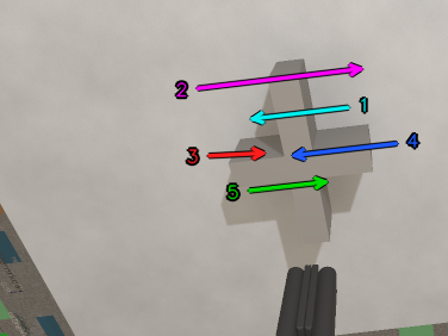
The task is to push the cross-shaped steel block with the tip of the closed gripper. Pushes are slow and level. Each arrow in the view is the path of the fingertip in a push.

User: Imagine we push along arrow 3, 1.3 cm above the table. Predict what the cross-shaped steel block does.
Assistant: It slides along with almost no turn.
